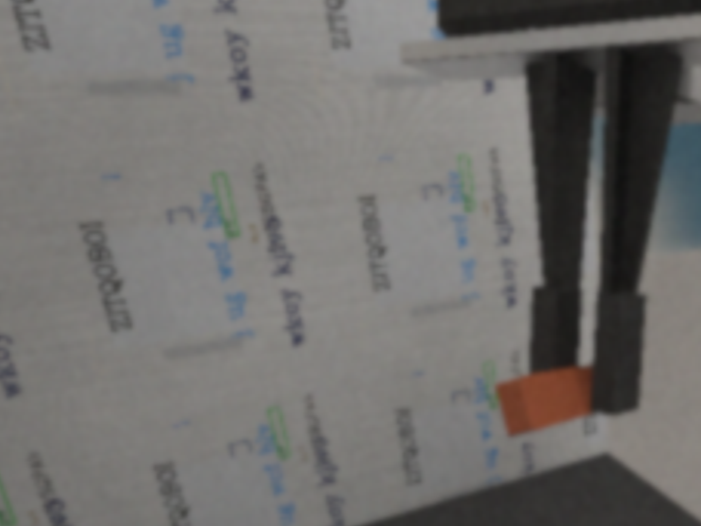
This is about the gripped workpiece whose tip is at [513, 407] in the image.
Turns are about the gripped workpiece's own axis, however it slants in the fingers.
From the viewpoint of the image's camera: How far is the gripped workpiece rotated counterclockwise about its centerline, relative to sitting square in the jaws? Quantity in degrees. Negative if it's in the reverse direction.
+20
